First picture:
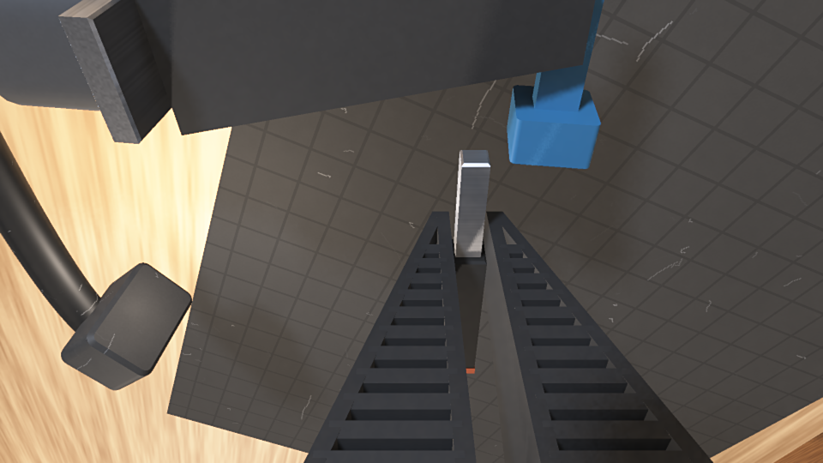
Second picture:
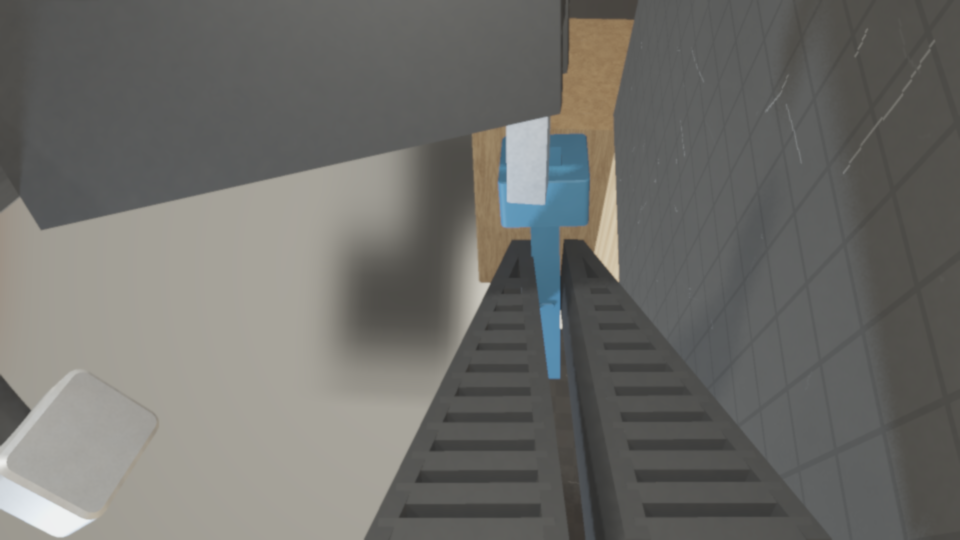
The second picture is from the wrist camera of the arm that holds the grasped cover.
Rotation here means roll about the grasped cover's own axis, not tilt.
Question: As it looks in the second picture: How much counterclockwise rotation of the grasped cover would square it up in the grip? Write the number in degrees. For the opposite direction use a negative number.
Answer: 4
